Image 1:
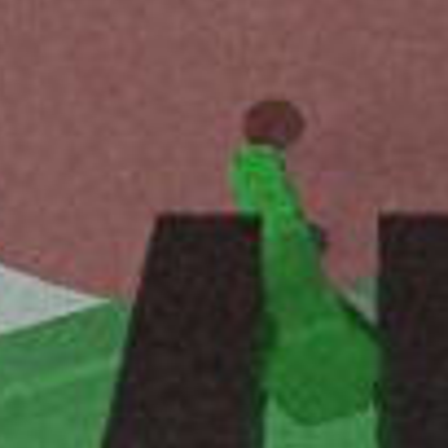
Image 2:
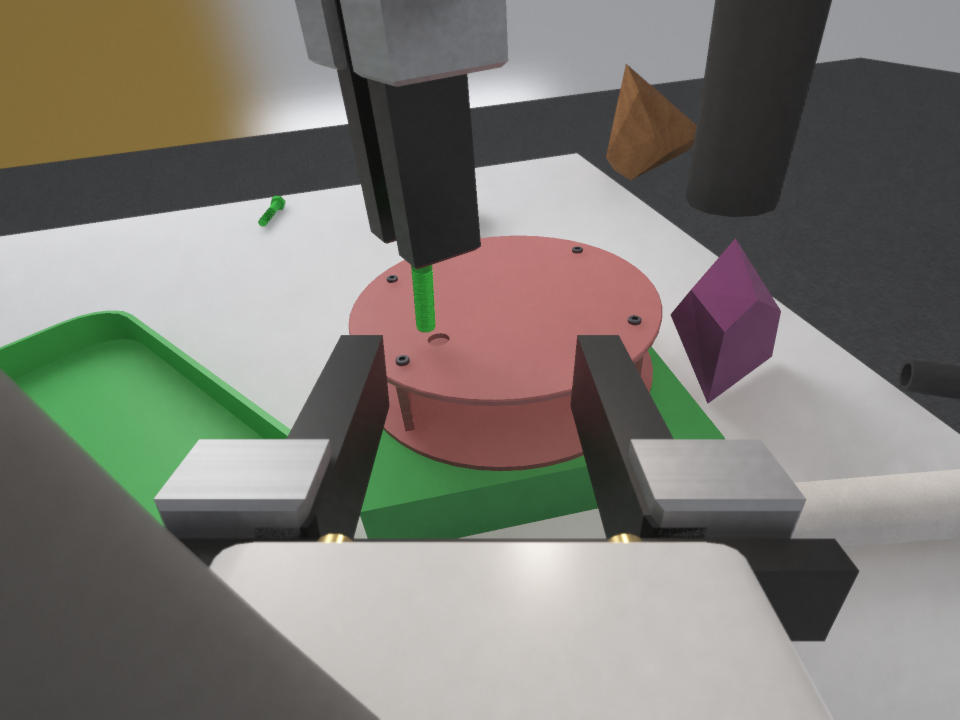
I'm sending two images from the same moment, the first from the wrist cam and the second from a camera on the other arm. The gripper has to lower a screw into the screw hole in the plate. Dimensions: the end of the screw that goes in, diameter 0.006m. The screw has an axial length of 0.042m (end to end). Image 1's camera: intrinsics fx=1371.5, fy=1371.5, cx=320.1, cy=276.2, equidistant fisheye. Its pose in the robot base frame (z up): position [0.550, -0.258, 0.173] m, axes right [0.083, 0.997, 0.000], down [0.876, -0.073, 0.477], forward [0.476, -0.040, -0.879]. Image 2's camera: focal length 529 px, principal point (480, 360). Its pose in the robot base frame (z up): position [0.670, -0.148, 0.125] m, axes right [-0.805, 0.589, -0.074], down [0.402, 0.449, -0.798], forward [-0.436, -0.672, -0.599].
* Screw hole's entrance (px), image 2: (438, 339)
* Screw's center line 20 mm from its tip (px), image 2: (422, 272)
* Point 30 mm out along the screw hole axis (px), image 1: (263, 254)
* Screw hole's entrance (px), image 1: (274, 127)
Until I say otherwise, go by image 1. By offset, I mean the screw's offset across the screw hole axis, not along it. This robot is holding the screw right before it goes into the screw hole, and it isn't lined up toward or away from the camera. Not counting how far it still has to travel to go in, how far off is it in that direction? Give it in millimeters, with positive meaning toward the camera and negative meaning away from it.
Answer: -2.9 mm
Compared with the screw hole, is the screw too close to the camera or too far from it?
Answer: Too far
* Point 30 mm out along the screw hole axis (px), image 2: (425, 249)
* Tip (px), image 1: (256, 168)
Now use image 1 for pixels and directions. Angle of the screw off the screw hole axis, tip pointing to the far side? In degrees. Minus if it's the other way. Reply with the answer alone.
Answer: +1
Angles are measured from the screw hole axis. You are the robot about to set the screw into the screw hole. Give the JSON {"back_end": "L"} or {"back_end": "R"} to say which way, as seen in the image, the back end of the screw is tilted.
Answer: {"back_end": "R"}
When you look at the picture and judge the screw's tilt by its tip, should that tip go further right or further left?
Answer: The tip should go further right.
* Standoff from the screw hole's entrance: 4.9 mm
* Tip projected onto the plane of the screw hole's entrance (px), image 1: (258, 150)
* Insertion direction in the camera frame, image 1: [0.00, -0.48, 0.88]
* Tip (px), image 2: (426, 326)
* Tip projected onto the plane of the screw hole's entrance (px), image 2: (428, 339)
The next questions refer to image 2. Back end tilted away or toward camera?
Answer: toward
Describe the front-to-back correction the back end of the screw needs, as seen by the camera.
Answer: Leaning away from the camera
